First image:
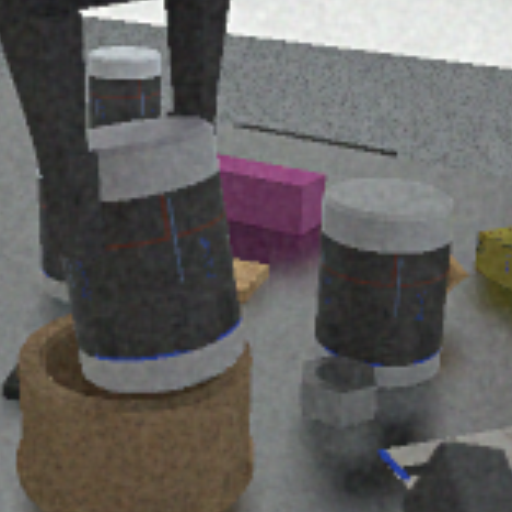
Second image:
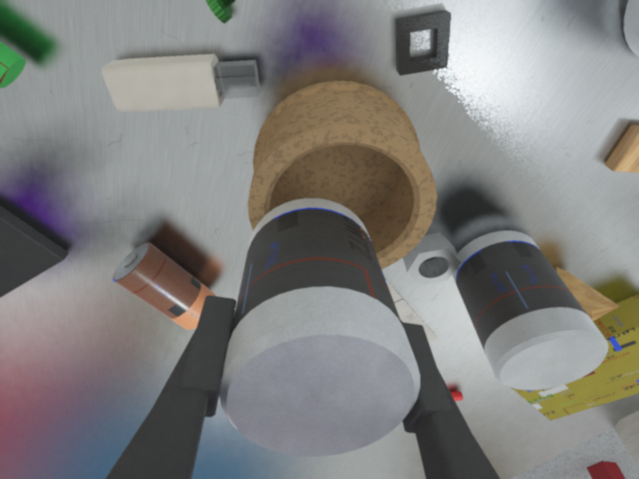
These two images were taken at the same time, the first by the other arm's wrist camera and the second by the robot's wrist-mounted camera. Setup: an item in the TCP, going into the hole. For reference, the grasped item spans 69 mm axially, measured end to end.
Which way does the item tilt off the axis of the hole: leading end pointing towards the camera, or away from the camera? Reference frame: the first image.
Towards
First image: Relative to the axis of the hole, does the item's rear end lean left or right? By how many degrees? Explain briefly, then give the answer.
Leading end at (164, 360)
50 mm back along its center line: (137, 197)
If it were straight, that would be at (165, 200)
The difference has a component of 28.0 px left
At about 3.52 px/mm, that's 28.0 / 3.52 = 8.0 mm
Its rear end leans asin(8.0 / 50) = 9° that way, so its leading end points right
Answer: 9° left
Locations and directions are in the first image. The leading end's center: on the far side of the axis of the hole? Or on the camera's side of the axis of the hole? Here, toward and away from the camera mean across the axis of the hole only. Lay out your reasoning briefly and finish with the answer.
The first image: leading end at (164, 360), hole at (135, 352)
The second image: leading end at (310, 251), hole at (342, 214)
Let g be the gap along the axis, d the offset away from the first image's camera, and s the offset to the right in the first image
s ≈ 8.9 mm
In the first image it looks -2.7 mm out along the axis: 0.89 g + 0.45 d - 0.01 s = -2.7
In the second image it looks -14.8 mm across the axis (right is positive): 0.98 d + 0.22 s = -14.8
Solving: g = 5.7 mm, d = -17.1 mm
Answer: Camera's side
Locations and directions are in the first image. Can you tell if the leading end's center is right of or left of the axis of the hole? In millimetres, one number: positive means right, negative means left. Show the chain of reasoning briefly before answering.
Leading end at (164, 360), hole at (135, 352)
Gap along the axis ≈ 5.7 mm
Pushed straight in, it lands at (164, 378)
Its miss has a component of 28.9 px right
Scale that way ≈ 3.25 px/mm
Offset = 28.9 / 3.25 = 8.9 mm
Answer: 8.9
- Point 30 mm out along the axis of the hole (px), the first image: (135, 263)
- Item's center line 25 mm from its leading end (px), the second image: (313, 289)
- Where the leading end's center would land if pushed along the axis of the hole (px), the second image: (310, 242)
